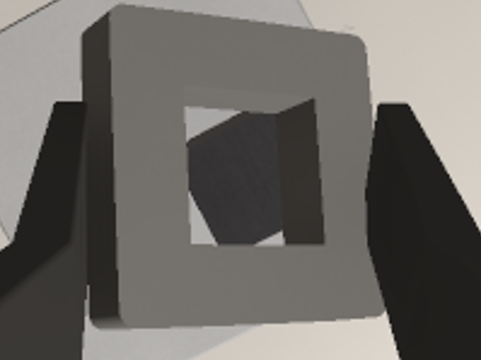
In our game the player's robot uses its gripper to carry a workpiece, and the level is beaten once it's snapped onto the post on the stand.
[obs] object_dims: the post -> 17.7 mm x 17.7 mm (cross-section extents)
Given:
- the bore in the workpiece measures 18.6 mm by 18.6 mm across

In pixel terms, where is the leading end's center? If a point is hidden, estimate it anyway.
(218, 180)
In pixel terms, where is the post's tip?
(249, 183)
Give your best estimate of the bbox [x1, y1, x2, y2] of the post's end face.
[172, 105, 327, 259]
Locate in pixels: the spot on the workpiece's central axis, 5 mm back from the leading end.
(238, 173)
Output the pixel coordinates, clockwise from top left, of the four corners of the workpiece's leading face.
(79, 26), (325, 55), (344, 320), (88, 330)
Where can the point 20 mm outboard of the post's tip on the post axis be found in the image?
(251, 198)
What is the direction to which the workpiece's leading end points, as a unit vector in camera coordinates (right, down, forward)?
[-0.43, 0.18, 0.89]
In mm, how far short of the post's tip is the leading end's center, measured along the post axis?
Unclear from nearly end-on: probably 20 to 35 mm. A side view would help.
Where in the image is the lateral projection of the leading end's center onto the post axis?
(252, 203)
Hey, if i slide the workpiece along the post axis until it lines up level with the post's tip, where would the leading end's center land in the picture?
(221, 164)
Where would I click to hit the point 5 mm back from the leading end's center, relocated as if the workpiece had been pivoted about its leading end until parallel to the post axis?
(217, 184)
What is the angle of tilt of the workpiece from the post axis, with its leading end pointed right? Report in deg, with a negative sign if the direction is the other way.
-30
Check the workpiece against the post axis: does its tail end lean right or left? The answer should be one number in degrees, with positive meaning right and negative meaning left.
30
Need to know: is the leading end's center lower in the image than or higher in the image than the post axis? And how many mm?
Higher, 2.9 mm
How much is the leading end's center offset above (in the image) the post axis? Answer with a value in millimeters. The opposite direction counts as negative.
2.9
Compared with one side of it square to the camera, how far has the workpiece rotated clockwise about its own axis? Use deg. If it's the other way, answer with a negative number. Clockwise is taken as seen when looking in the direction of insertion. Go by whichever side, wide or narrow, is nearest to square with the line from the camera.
19
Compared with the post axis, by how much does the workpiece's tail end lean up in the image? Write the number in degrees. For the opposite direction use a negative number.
15
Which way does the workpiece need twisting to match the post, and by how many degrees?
Counterclockwise, 28°
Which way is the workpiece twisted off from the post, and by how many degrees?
Clockwise, 28°
